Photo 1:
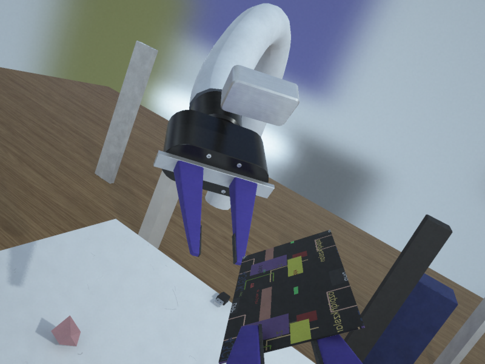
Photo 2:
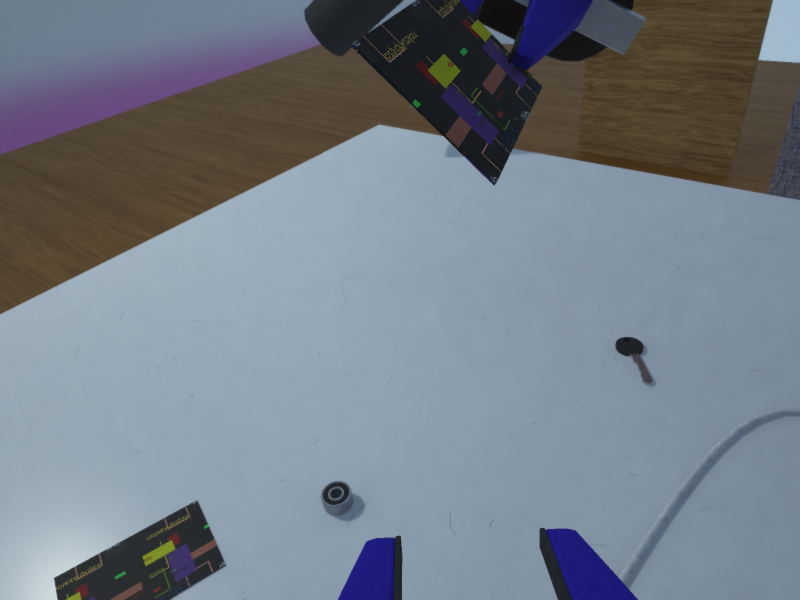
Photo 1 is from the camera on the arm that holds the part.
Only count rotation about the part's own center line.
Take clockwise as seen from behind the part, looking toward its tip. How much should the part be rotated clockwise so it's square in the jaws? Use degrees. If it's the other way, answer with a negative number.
17
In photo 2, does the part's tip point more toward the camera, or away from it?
Toward
